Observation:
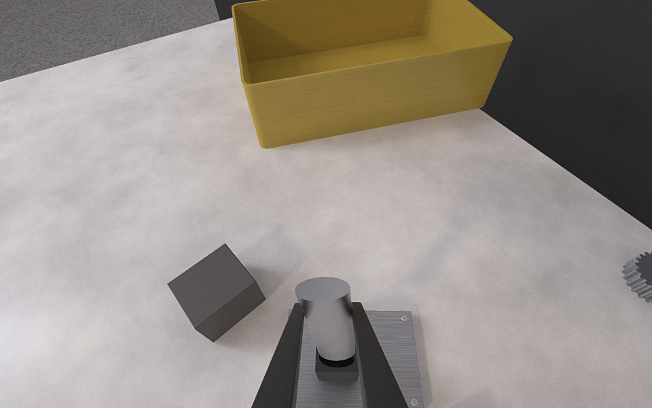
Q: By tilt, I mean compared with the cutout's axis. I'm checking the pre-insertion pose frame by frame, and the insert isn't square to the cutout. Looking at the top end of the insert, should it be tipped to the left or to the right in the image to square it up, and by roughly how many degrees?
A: To the right, about 3.2°
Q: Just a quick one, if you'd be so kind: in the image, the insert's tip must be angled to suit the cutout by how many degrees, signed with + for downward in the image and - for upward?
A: -3.9°
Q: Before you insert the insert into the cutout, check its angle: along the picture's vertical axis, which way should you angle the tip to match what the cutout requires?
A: Up
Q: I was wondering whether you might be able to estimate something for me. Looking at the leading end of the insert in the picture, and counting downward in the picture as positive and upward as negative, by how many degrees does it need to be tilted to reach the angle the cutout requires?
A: -3.9°
